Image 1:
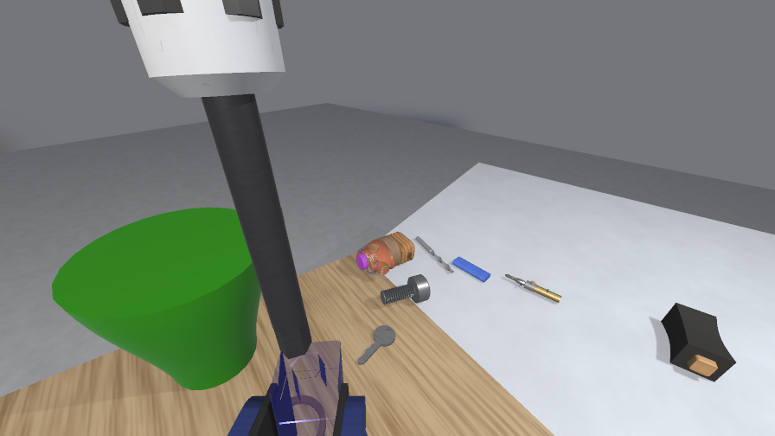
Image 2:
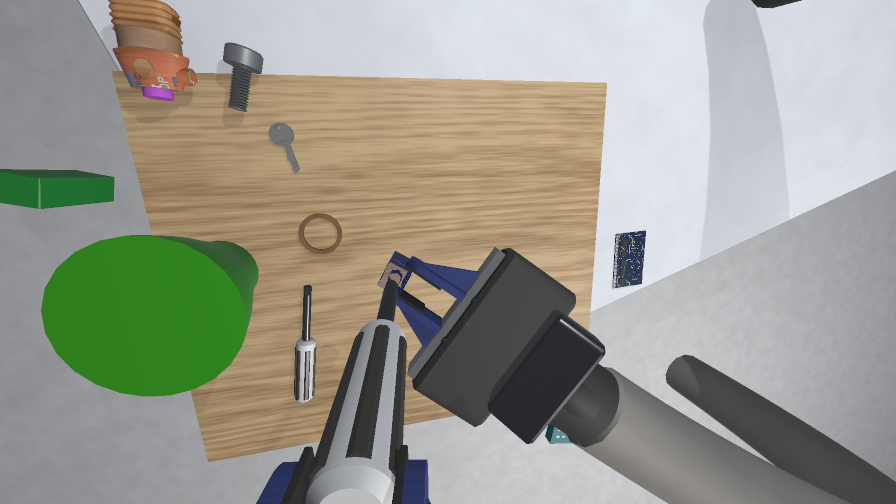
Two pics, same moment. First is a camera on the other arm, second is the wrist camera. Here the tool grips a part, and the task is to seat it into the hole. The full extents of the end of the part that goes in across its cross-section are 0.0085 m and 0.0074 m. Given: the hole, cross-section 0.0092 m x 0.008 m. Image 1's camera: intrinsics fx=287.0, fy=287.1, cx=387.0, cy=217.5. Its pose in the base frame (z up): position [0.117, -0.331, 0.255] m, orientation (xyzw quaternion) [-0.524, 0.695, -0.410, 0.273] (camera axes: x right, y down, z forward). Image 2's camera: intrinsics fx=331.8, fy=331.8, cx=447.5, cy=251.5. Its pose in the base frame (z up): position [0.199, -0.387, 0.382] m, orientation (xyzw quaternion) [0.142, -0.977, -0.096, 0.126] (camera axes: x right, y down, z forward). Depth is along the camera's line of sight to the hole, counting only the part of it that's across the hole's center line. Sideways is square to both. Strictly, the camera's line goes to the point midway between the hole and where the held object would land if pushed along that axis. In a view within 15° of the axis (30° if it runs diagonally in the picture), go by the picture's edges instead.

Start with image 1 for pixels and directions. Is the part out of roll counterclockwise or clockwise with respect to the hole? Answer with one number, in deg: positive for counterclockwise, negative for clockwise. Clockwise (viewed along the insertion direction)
13

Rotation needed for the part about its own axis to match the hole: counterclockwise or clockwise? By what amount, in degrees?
clockwise, 13°

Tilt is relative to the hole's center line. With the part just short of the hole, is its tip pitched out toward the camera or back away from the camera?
Back away from the camera

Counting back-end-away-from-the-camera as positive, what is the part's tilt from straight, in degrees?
-3 degrees

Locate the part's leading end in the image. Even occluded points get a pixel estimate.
(296, 347)

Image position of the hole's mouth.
(308, 364)

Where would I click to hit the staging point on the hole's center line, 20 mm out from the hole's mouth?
(300, 307)

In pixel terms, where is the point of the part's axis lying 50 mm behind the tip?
(248, 169)

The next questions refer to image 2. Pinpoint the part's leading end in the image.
(391, 285)

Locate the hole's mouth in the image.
(394, 279)

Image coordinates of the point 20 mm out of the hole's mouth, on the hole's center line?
(391, 288)

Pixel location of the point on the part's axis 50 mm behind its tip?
(384, 322)

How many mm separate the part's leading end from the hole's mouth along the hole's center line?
7 mm

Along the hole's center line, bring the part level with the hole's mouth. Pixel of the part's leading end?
(392, 282)

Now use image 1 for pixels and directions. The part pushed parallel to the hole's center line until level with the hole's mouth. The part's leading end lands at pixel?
(299, 365)
